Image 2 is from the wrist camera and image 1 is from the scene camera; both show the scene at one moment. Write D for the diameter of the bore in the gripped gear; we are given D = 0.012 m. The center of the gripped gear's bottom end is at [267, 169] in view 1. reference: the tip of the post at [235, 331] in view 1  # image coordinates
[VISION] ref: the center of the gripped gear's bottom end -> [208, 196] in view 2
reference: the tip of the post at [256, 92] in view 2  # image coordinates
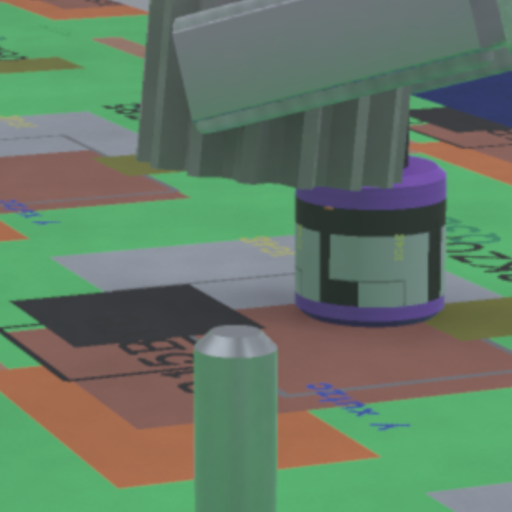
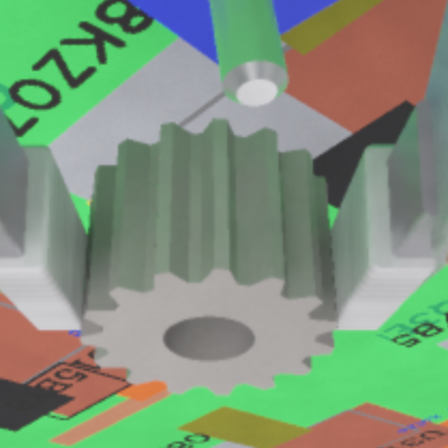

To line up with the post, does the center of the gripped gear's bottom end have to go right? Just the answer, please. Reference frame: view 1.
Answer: No

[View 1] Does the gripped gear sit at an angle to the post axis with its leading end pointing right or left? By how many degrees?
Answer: 5 degrees left

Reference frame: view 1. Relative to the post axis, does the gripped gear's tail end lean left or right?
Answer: Right

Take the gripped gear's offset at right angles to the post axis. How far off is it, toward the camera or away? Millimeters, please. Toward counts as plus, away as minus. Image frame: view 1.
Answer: -8 mm

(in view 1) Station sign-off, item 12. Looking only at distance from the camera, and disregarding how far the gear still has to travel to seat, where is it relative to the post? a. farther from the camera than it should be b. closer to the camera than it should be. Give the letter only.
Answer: a

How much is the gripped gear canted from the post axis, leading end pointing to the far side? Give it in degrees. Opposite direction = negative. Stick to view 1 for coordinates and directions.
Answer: -4

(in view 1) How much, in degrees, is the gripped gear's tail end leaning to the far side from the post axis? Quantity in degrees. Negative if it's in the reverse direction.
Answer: 4
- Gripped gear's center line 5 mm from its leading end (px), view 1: [271, 130]
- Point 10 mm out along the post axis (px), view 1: [236, 253]
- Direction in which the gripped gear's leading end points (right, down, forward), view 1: [-0.08, 0.99, 0.12]
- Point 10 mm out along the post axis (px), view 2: [265, 144]
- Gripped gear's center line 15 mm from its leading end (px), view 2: [208, 286]
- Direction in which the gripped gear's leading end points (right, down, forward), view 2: [0.00, -0.86, 0.51]
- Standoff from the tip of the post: 19 mm
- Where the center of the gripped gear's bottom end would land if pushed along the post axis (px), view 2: [196, 95]
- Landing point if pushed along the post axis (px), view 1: [267, 314]
